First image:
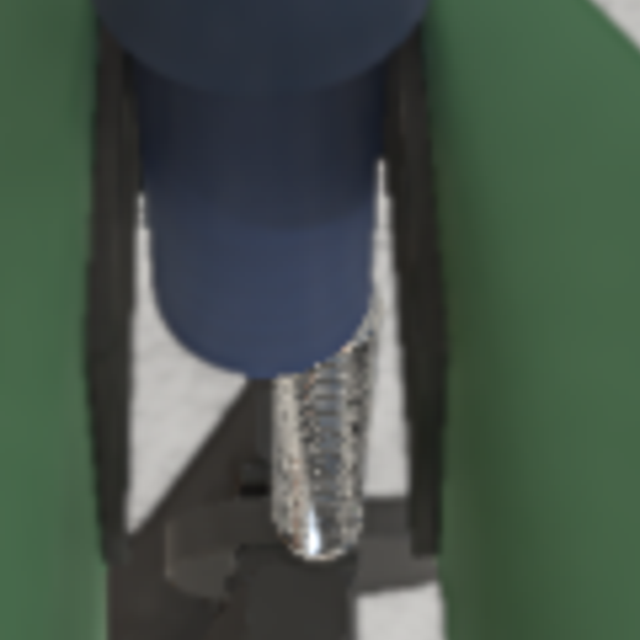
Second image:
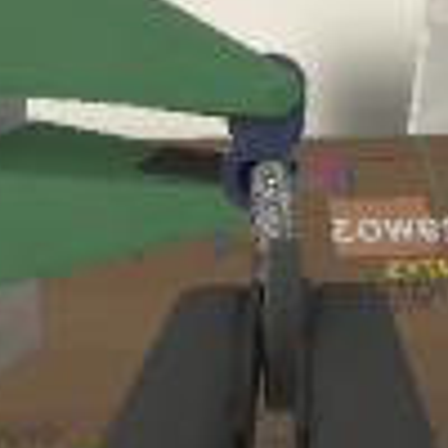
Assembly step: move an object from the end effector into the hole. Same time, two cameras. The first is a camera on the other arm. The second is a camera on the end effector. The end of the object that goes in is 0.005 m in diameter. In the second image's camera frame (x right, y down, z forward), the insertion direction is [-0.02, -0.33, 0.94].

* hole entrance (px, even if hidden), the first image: (261, 279)
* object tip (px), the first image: (330, 302)
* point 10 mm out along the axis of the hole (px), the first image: (262, 377)
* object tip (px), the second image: (269, 176)
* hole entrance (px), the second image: (255, 179)
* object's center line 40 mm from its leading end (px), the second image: (280, 326)
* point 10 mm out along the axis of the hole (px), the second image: (250, 207)
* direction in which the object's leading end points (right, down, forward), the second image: [-0.10, -0.33, 0.94]
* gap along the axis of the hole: 7 mm
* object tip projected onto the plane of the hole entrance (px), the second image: (272, 158)
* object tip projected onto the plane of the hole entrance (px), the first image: (333, 232)

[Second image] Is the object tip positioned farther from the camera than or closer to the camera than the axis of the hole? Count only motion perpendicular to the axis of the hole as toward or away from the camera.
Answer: closer

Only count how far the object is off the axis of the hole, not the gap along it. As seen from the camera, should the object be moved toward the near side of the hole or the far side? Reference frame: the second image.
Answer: far

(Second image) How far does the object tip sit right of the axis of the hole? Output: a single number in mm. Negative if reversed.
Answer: +2

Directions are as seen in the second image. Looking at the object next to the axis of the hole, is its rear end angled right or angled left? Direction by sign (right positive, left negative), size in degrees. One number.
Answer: +5

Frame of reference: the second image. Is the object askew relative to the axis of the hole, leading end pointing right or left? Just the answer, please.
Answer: left

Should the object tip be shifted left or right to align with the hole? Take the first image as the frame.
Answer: left

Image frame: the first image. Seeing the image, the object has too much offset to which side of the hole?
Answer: The right

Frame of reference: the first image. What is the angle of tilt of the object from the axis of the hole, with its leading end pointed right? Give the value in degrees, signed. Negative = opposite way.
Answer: 0
